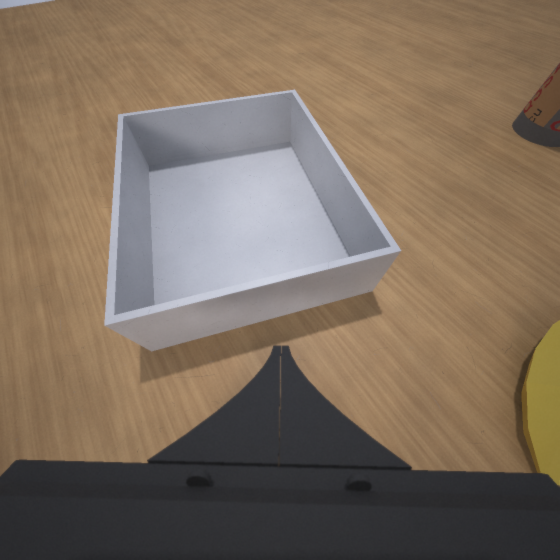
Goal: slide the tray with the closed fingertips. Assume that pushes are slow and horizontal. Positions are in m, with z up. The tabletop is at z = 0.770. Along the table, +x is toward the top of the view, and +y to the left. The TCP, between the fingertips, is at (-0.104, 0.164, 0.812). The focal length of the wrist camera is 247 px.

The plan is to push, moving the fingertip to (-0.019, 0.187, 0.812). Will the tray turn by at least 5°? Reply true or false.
false

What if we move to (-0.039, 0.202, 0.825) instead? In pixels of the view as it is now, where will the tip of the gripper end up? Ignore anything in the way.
(209, 220)

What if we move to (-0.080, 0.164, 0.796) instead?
(280, 313)

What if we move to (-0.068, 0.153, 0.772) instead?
(298, 309)
